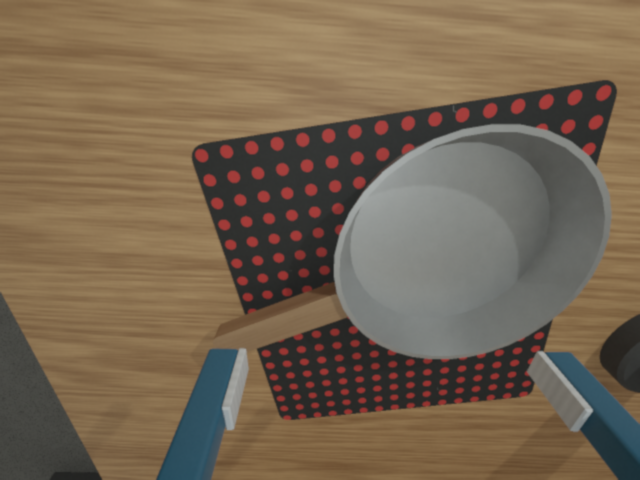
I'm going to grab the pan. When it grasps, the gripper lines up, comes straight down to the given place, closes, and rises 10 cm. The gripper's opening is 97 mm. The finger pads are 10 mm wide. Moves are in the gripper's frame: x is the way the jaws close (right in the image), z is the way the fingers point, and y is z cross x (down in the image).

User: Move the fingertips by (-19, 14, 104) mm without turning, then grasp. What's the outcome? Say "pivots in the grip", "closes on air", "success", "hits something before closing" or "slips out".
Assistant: pivots in the grip

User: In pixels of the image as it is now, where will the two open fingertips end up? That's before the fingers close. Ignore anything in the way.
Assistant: (253, 246) and (397, 248)

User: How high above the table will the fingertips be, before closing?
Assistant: 14 mm

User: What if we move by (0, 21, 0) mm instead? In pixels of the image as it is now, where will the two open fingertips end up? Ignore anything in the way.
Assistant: (252, 397) and (511, 399)

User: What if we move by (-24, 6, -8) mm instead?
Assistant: (167, 390) and (466, 393)

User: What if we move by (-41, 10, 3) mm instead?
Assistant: (135, 369) and (404, 372)

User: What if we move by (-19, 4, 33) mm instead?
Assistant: (220, 302) and (438, 305)
